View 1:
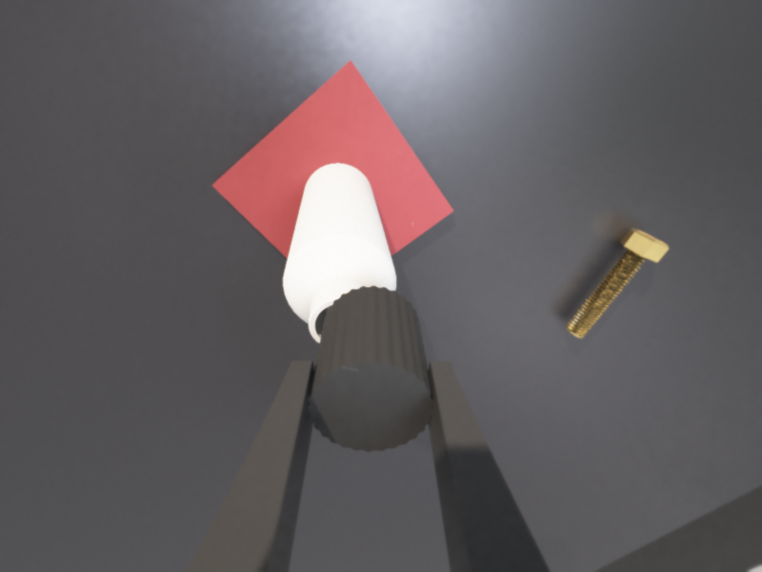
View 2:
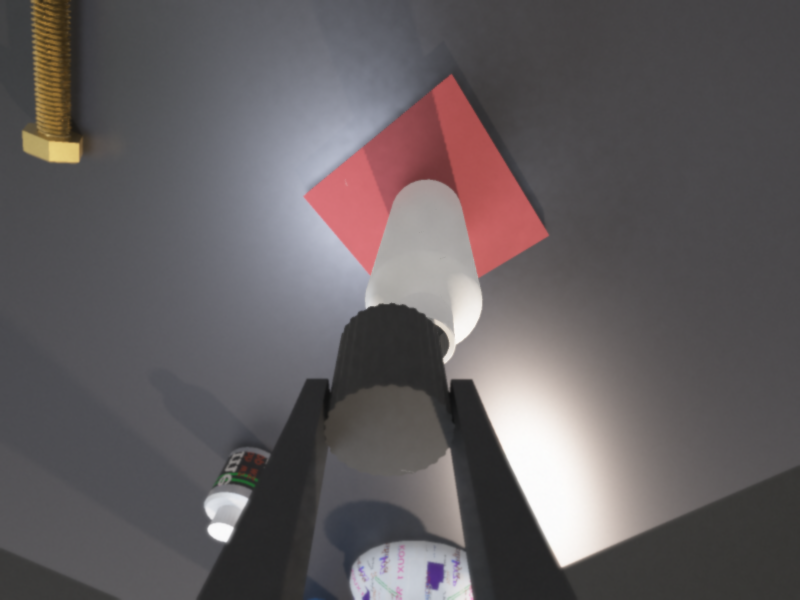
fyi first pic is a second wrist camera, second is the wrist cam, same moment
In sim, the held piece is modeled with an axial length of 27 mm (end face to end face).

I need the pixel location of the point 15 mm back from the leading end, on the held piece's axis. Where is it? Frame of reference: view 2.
(389, 389)

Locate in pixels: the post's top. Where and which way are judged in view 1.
(341, 325)

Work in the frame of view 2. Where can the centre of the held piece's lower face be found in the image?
(390, 345)

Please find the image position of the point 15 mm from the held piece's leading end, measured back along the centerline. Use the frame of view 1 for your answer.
(371, 367)

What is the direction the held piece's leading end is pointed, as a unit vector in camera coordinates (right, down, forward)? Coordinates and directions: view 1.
[-0.02, -0.49, 0.87]

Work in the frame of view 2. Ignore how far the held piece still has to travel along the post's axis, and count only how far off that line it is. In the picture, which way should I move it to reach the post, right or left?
right

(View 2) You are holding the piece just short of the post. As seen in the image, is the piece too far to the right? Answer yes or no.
No

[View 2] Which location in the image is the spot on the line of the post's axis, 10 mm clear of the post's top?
(420, 371)

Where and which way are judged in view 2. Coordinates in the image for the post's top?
(421, 344)

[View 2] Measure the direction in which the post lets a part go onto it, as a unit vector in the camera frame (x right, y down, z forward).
[0.07, -0.48, 0.87]

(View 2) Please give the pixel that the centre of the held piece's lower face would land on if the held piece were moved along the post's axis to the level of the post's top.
(390, 342)

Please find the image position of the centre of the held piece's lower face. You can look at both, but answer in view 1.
(371, 326)

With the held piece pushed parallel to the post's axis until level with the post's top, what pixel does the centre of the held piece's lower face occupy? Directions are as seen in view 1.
(371, 324)

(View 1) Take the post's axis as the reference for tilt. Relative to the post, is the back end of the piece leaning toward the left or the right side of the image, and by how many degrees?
Toward the left side, 5 degrees

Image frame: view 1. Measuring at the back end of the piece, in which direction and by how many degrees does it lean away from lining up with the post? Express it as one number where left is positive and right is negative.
+5°
